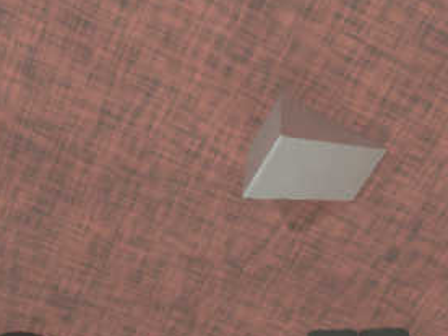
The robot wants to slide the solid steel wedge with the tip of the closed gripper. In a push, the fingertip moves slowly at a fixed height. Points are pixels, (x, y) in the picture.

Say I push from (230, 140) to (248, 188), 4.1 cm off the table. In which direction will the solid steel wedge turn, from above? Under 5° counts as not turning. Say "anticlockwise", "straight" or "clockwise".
anticlockwise
